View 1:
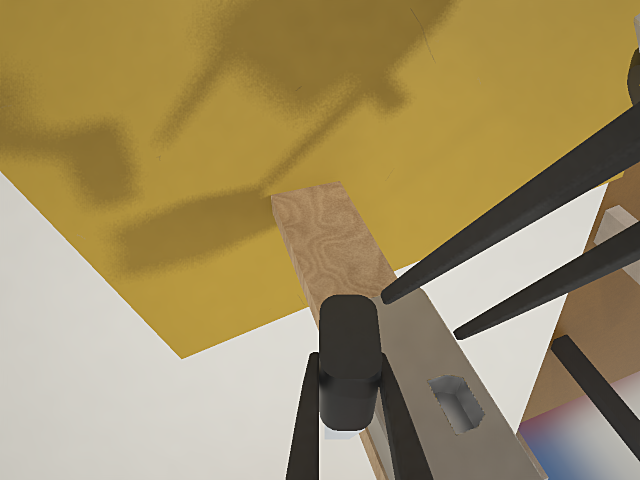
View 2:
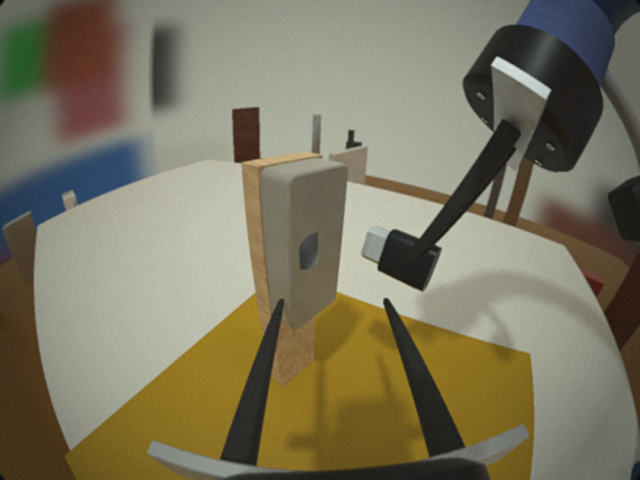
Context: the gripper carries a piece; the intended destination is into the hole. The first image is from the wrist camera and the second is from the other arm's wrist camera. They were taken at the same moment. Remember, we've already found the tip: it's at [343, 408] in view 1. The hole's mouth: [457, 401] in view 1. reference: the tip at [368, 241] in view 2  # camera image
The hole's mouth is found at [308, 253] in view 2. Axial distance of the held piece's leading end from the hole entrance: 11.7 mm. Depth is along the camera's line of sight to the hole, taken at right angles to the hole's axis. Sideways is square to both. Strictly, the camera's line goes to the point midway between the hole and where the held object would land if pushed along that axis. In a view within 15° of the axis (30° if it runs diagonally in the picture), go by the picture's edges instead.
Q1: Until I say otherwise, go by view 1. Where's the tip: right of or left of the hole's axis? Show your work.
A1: Tip at [343, 408], hole at [457, 401]
Gap along the axis ≈ 11.7 mm
Pushed straight in, it lands at [342, 422]
Its miss has a component of 105.3 px left
Scale that way ≈ 2.77 px/mm
Offset = 105.3 / 2.77 = 38.0 mm
So: Left
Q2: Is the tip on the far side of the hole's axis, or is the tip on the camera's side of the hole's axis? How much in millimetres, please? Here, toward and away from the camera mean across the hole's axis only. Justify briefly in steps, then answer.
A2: View 1: tip at [343, 408], hole at [457, 401]
View 2: tip at [368, 241], hole at [308, 253]
Let g be the gap along the axis, d the offset away from view 1's camera, and s the offset to the right in view 1
s ≈ -38.0 mm
In view 1 it looks -20.9 mm out along the axis: 0.5 g + 0.85 d + 0.17 s = -20.9
In view 2 it looks 31.1 mm out along the axis: 0.82 g + 0.02 d - 0.58 s = 31.1
Solving: g = 11.6 mm, d = -23.8 mm
So: Camera's side, 23.8 mm
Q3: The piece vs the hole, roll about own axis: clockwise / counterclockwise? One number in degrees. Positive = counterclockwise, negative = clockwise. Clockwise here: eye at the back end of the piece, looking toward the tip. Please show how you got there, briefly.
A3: Across its tip, its midline runs from [324, 408] to [363, 408]
Matched to the hole, that would run from [325, 413] to [361, 402]
So it's rolled about 18° clockwise
So: -18
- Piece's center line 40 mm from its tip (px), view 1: [348, 345]
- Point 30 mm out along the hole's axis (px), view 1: [476, 359]
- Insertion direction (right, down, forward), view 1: [0.00, 0.71, 0.70]
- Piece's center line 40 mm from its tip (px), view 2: [423, 265]
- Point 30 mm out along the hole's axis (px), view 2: [353, 276]
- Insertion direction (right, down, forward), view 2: [-0.74, -0.36, 0.56]
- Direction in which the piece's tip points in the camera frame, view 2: [-0.74, -0.36, 0.56]
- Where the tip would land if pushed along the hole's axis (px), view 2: [354, 235]
